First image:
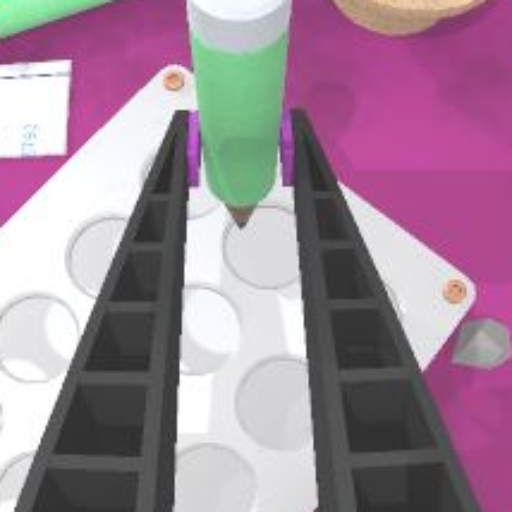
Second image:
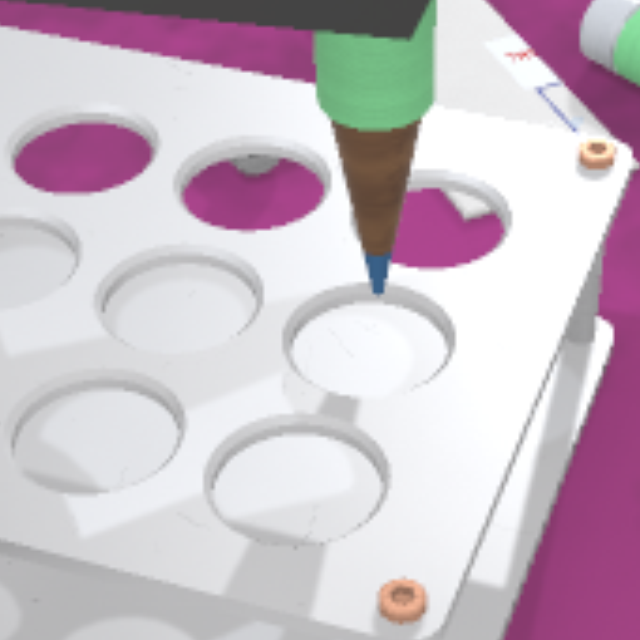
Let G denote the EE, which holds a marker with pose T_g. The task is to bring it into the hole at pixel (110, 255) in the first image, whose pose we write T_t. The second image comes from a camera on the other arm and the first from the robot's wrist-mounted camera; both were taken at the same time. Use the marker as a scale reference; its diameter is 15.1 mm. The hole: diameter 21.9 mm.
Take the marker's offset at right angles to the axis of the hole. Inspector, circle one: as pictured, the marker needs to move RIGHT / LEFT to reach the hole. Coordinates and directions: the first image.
Left
